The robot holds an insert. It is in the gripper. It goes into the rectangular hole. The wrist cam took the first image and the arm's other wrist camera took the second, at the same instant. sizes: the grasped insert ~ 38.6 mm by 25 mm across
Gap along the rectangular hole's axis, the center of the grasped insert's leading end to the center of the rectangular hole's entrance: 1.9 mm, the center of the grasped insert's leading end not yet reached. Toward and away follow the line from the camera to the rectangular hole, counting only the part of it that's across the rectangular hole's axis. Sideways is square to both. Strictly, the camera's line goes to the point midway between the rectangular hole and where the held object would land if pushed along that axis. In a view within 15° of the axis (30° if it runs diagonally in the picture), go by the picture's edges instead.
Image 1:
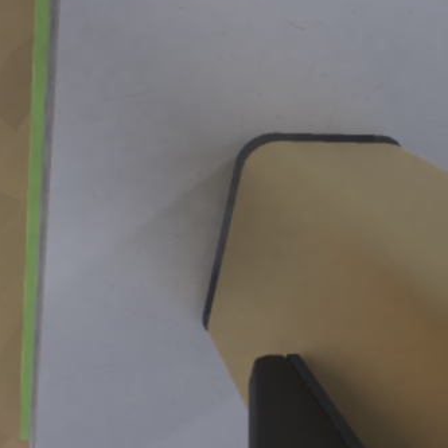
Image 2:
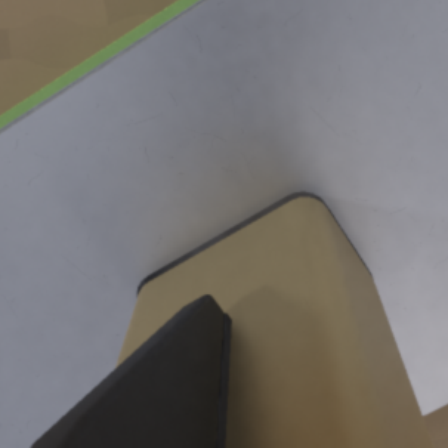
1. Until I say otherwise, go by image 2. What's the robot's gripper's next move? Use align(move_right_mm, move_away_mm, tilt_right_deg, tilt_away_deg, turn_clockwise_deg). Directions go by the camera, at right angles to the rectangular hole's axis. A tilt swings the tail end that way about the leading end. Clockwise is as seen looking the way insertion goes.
align(-0.3, 0.2, 0, 0, 0)
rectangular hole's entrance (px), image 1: (295, 246)
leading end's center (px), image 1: (300, 254)
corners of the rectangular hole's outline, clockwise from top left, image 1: (241, 132), (412, 135), (339, 340), (197, 337)
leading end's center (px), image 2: (256, 295)
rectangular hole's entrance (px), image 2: (255, 290)
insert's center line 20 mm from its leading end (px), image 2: (257, 379)
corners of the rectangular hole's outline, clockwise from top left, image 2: (126, 288), (311, 181), (383, 291), (203, 387)
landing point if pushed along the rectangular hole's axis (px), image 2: (256, 289)
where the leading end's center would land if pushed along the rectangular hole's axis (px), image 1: (294, 247)
